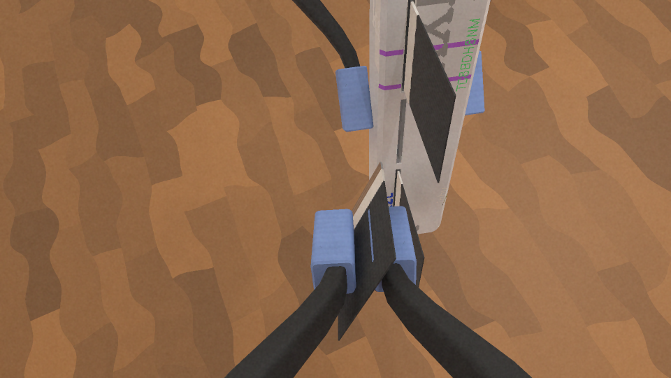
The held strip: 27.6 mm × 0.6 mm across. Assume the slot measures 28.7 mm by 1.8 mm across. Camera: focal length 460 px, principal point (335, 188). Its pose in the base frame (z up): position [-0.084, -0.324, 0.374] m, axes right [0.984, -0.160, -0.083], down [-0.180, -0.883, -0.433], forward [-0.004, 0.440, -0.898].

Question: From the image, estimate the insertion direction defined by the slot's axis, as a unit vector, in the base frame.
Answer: [0.00, 0.98, -0.21]
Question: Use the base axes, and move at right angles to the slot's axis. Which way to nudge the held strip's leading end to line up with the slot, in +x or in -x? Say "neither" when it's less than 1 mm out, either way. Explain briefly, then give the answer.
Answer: Move right ≈ 17.4 mm, along [0.99, 0.03, 0.13]
Move away from the camera ≈ 4.3 mm, along [0.13, -0.21, -0.97]
x: 17.4 × 0.99 + 4.3 × 0.13 = 17.8 mm
So: +x
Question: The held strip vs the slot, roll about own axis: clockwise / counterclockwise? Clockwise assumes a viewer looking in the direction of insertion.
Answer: Clockwise
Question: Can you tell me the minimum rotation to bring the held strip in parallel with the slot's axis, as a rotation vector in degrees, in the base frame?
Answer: [19, 1, 6]
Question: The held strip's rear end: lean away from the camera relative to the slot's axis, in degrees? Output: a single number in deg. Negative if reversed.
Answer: -20
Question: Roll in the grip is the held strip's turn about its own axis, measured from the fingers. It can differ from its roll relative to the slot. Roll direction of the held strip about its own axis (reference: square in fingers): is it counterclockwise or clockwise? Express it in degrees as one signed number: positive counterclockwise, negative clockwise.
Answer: -29
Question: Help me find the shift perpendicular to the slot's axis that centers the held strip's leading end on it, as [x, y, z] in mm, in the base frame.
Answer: [17.9, -0.4, -1.9]
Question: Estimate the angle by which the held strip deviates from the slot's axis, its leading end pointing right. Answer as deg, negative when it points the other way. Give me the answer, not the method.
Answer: 3
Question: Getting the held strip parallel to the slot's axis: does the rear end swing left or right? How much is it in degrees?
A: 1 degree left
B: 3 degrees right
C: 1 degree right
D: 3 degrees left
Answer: B
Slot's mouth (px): (401, 134)
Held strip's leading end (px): (359, 199)
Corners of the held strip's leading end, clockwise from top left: (379, 162), (381, 163), (340, 233), (339, 232)
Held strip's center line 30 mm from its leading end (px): (363, 272)
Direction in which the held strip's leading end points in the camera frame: [0.01, -0.54, 0.84]
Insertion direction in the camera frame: [-0.14, -0.77, 0.62]
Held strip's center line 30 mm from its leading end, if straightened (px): (379, 295)
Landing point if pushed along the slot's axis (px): (346, 140)
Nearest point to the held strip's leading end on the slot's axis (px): (420, 192)
